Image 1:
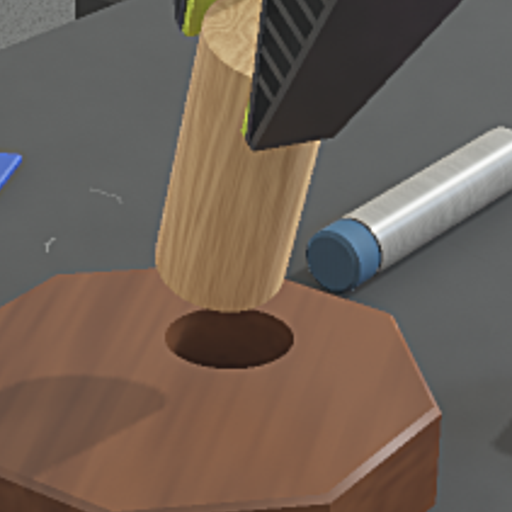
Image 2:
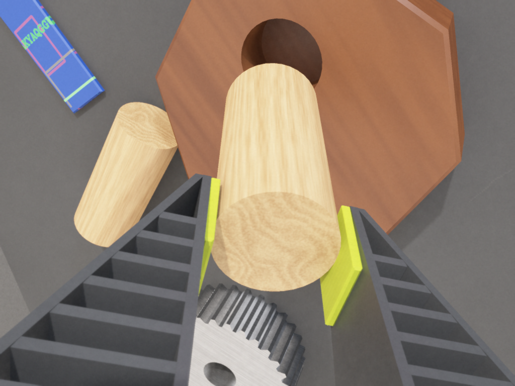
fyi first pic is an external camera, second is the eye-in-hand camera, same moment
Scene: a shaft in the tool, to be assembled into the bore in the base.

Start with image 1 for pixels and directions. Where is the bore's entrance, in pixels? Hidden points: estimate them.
(229, 337)
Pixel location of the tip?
(219, 263)
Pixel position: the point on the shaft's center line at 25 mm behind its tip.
(243, 165)
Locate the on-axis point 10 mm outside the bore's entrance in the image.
(230, 290)
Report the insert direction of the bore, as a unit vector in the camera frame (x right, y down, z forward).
[-0.02, 0.89, 0.45]
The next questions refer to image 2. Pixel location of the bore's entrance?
(280, 61)
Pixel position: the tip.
(271, 106)
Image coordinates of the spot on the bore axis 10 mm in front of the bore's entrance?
(269, 72)
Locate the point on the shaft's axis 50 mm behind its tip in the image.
(274, 227)
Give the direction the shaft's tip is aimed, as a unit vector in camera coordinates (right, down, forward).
[0.01, -0.58, 0.81]
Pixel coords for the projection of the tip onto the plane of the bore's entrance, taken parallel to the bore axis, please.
(292, 83)
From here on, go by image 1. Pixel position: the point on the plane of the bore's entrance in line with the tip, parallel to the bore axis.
(218, 354)
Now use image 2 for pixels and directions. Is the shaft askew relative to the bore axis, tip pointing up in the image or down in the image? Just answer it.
up
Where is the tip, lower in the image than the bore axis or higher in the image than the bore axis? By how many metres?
lower, 0.0059 m
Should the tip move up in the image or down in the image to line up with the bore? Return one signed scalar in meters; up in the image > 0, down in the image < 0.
0.0059
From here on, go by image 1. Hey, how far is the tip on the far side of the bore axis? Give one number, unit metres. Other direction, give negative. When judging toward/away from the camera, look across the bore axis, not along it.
-0.0067
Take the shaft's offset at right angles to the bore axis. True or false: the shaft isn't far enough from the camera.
True
